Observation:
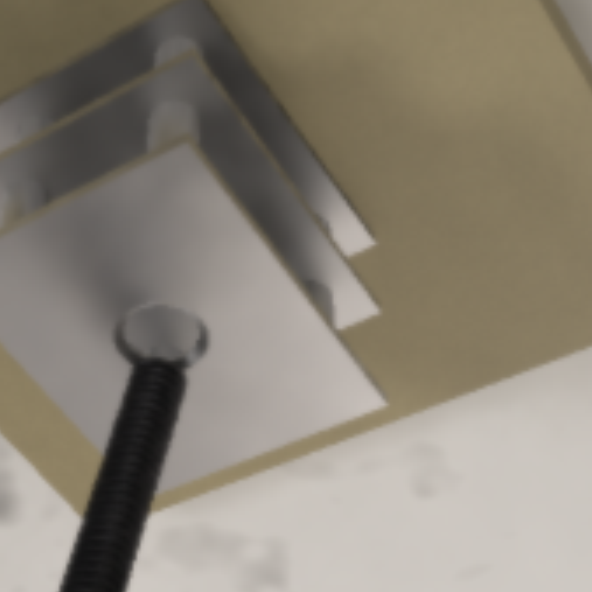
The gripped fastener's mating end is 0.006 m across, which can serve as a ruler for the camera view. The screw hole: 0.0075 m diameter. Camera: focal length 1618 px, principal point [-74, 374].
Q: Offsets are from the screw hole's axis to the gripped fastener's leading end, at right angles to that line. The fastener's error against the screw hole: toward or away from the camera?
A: Away
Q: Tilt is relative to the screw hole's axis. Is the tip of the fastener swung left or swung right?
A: It's swung right.
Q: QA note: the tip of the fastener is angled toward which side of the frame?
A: Right
